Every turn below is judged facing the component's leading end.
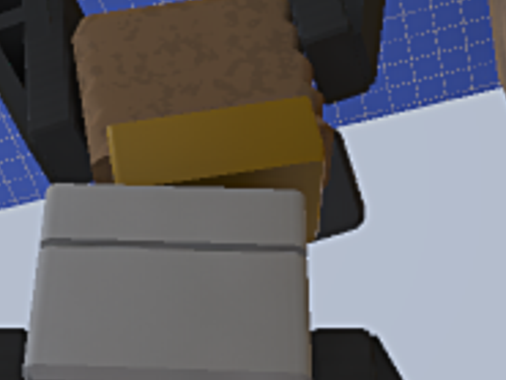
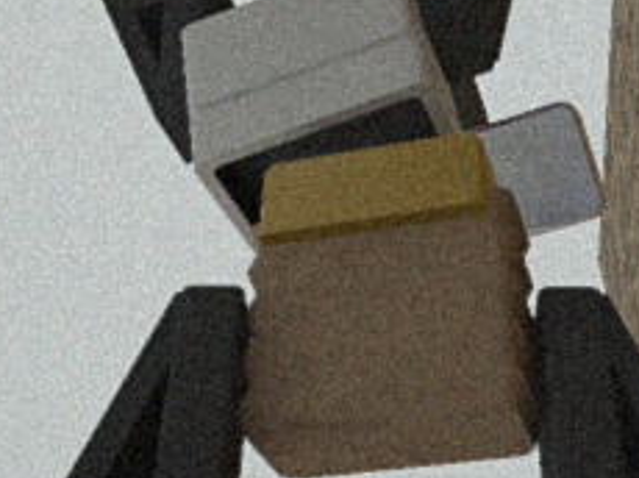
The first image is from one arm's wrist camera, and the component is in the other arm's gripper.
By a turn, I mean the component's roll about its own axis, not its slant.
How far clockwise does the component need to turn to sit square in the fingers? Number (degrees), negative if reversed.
-15.5
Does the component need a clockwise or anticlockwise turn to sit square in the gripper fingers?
Anticlockwise
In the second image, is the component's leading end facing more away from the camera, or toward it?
Away
